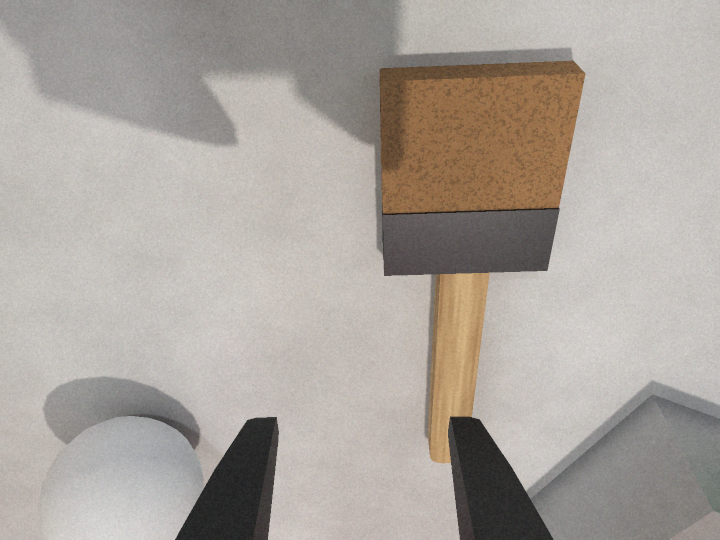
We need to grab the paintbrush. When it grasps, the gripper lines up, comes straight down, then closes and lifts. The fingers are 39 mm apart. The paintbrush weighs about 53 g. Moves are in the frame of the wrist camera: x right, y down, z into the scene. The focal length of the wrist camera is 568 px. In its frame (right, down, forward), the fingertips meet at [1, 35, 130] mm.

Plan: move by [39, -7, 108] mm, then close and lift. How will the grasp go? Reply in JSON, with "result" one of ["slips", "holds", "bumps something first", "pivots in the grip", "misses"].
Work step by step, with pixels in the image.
Open fingertips: [409, 338] and [502, 338]
Their height above the table: 5 mm
Way in: clear.
The fingers overlap it by 7 mm from their tips.
Width at the pads: 17 mm
Once gripped, the pads press on it head-on.
Weight: about 53 g
Center of mass: [462, 260], 41 mm horizontally from the middle of where it's gripped
The pads can hold that.
Answer: {"result": "holds"}

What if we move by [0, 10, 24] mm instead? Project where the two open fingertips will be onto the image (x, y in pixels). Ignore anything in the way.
[290, 436] and [435, 435]

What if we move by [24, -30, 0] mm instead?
[381, 292] and [552, 291]

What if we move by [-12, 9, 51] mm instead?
[263, 410] and [386, 409]

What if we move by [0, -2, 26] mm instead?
[291, 391] and [434, 390]

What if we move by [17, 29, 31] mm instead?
[354, 499] and [493, 499]
